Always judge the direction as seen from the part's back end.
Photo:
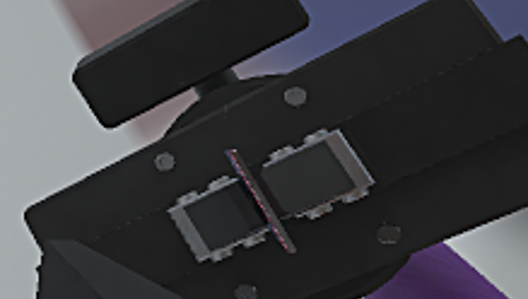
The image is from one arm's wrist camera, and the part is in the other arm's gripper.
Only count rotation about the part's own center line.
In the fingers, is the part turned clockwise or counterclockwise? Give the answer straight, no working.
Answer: Counterclockwise
